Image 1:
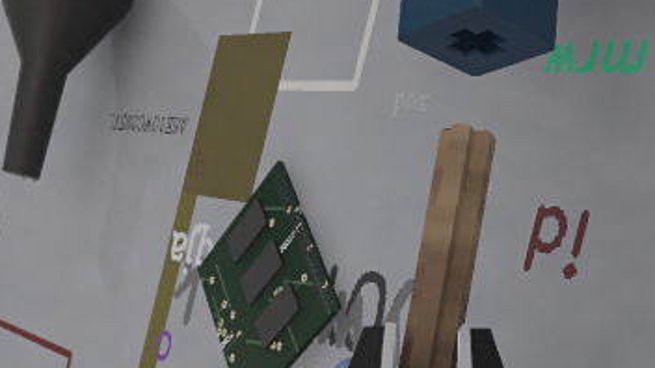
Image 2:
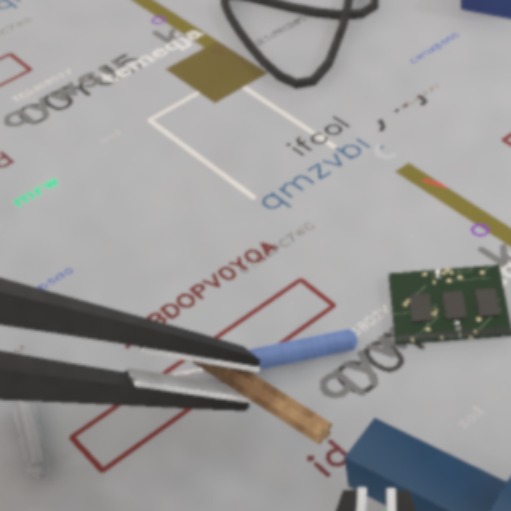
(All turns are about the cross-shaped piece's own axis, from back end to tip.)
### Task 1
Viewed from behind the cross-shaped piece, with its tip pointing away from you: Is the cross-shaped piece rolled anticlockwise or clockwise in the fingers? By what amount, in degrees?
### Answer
19 degrees anticlockwise
